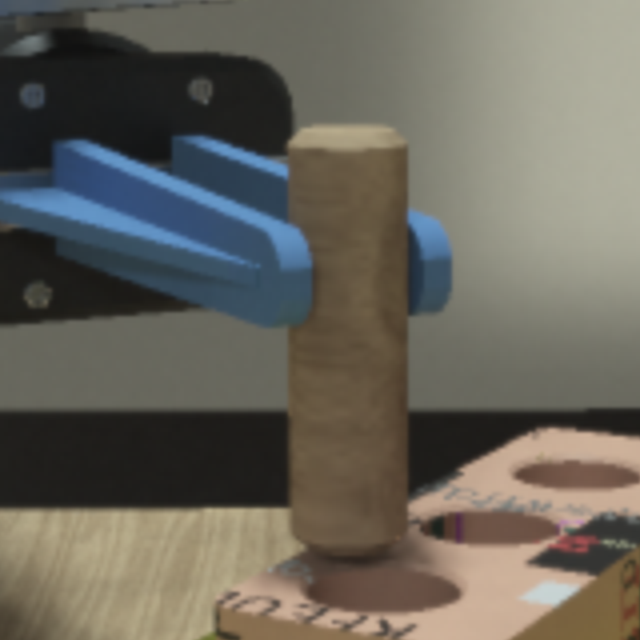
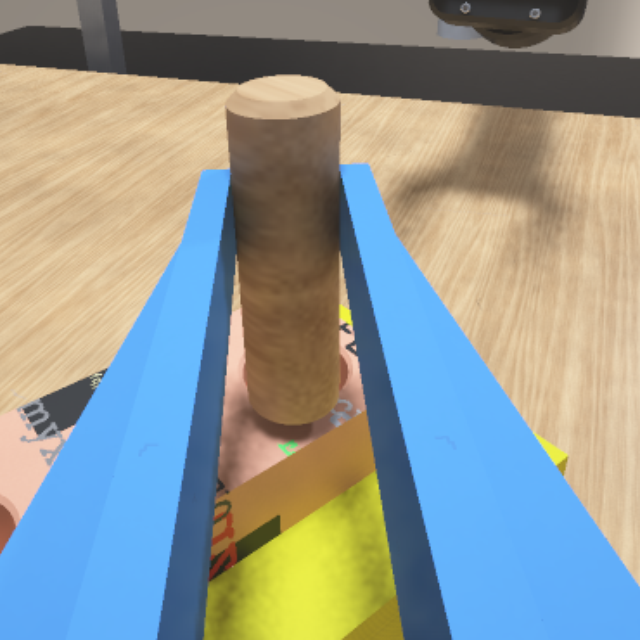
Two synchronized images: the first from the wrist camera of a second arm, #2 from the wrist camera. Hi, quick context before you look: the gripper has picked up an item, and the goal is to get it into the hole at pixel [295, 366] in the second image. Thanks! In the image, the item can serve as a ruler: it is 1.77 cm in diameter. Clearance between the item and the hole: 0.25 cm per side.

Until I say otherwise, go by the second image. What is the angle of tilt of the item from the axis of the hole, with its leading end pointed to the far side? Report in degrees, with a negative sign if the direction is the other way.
0
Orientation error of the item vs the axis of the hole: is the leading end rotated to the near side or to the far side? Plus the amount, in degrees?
0 degrees
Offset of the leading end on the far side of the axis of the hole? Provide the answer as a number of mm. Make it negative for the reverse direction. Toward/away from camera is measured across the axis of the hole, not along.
-13.3
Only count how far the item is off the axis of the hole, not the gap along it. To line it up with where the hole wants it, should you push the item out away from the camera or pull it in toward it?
Push out
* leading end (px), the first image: x=348, y=542
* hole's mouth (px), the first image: x=383, y=586
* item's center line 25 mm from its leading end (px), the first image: x=348, y=379
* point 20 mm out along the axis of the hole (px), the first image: x=383, y=451
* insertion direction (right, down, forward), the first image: [0.00, 0.99, 0.15]
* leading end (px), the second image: x=293, y=399
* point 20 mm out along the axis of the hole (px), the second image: x=292, y=288
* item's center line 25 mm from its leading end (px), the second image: x=289, y=292
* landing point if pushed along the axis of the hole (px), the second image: x=294, y=410
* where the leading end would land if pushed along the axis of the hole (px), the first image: x=348, y=560
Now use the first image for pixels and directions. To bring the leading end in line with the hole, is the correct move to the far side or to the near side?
near side
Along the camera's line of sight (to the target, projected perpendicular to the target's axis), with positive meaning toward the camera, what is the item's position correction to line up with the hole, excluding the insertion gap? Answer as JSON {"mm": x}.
{"mm": 12.3}
